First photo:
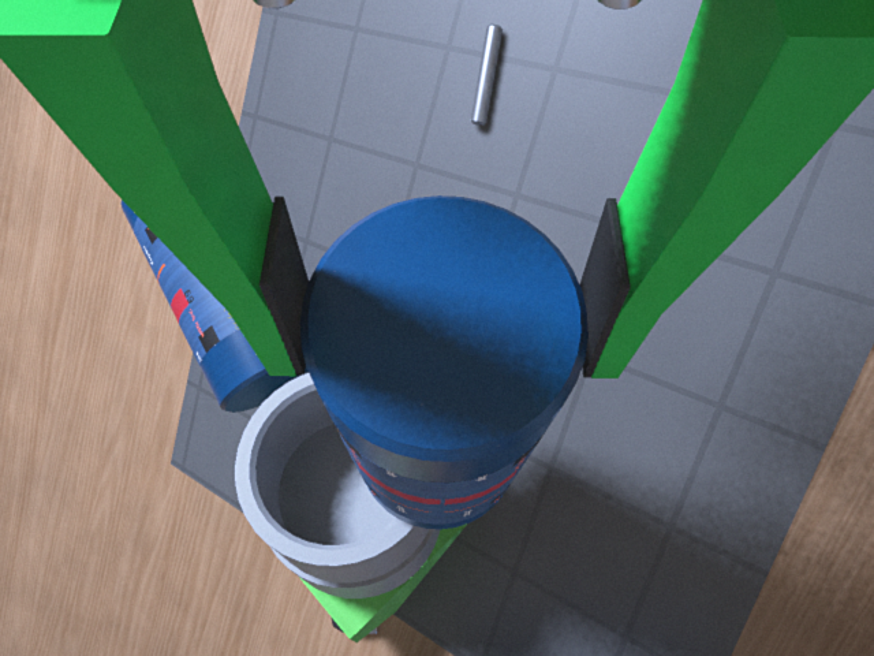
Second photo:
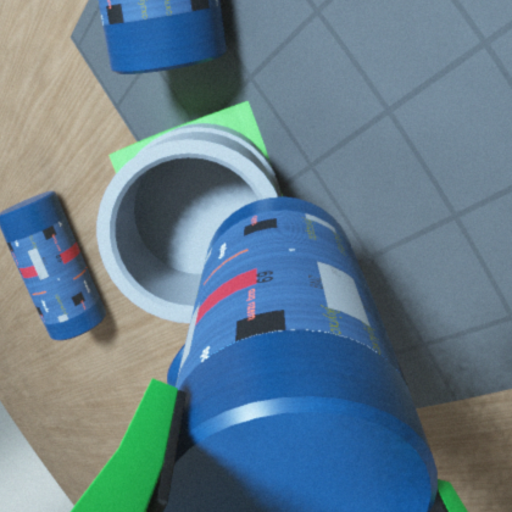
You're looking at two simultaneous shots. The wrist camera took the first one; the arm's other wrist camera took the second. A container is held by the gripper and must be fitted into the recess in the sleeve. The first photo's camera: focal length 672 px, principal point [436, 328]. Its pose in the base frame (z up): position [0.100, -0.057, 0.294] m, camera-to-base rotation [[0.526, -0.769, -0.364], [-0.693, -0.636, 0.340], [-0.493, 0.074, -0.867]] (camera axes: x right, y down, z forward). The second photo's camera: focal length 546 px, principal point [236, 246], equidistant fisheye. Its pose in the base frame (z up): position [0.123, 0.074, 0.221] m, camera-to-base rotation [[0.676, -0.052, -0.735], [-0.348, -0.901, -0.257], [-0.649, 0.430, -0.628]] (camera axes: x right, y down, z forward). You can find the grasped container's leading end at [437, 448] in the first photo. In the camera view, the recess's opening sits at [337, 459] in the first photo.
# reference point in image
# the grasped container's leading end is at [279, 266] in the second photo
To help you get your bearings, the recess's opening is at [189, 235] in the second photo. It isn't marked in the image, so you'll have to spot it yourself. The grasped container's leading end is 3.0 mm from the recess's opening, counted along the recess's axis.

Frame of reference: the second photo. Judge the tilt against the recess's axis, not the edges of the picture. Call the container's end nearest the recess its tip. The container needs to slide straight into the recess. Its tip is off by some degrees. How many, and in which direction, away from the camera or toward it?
6 degrees, toward the camera.
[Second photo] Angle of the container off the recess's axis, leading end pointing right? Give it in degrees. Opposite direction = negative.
1
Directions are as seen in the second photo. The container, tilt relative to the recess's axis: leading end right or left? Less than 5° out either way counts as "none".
none
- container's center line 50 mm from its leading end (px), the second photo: [284, 327]
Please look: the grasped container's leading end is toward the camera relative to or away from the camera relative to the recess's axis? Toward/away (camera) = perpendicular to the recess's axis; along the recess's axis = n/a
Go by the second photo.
away
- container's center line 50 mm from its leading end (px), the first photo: [439, 414]
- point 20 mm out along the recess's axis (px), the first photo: [330, 442]
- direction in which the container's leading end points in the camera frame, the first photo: [-0.01, 0.38, 0.92]
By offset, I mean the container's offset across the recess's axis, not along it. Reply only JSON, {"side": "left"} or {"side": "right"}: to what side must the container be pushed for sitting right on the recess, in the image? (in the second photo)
{"side": "left"}
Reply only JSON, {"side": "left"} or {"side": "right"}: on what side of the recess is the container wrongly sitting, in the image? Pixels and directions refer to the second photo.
{"side": "right"}
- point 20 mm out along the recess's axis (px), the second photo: [184, 249]
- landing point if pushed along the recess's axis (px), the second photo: [279, 264]
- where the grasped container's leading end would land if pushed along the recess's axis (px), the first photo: [437, 450]
